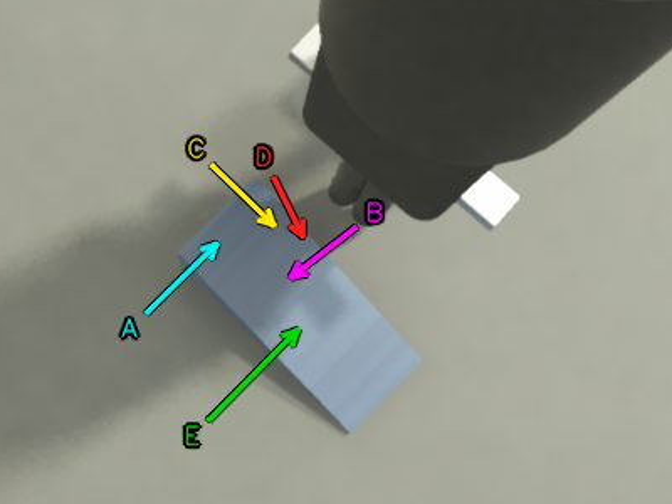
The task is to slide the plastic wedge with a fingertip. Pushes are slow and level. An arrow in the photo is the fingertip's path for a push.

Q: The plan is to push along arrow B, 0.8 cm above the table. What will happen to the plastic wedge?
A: It slides along with almost no turn.

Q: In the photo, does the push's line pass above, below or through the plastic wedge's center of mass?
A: Through it

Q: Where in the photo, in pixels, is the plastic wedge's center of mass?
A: (278, 286)

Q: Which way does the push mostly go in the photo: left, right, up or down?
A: left
